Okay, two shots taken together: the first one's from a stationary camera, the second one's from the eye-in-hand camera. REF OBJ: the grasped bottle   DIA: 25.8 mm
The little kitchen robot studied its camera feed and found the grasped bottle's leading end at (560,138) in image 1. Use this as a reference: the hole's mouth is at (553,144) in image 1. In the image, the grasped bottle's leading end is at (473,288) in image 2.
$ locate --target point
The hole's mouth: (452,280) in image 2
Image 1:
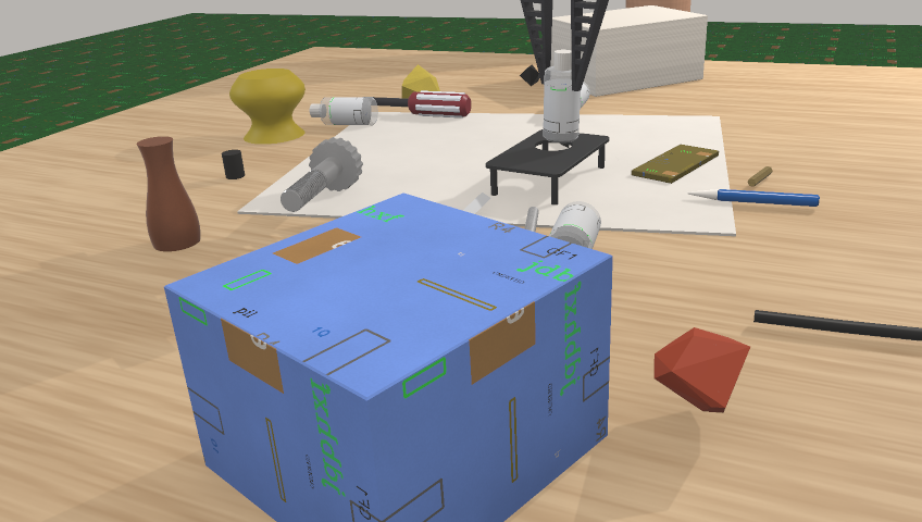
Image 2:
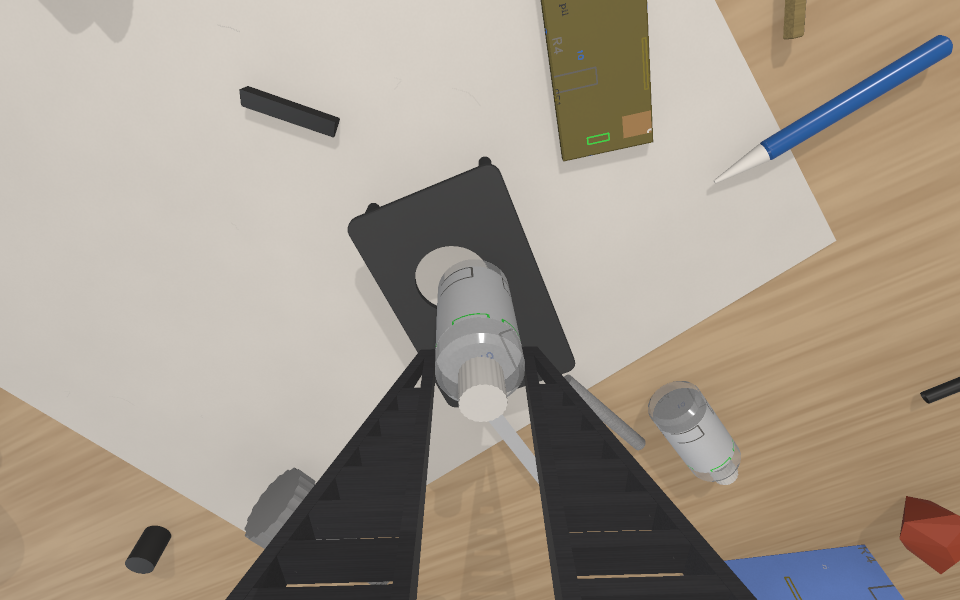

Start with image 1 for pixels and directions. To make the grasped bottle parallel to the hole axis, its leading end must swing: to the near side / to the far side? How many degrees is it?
1 deg to the near side
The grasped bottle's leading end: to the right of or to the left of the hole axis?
Right
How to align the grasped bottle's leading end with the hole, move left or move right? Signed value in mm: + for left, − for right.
+5.3
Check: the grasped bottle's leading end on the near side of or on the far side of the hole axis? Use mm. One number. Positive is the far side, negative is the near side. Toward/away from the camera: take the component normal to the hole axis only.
-5.7
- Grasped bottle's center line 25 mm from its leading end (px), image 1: (561,104)
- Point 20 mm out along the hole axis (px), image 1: (553,118)
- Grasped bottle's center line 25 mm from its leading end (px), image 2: (476,325)
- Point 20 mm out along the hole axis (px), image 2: (450,308)
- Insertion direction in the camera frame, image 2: [-0.02, -0.51, 0.86]
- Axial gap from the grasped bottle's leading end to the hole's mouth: 6.6 mm
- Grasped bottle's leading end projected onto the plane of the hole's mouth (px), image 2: (473,280)
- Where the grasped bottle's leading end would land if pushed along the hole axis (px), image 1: (560,146)
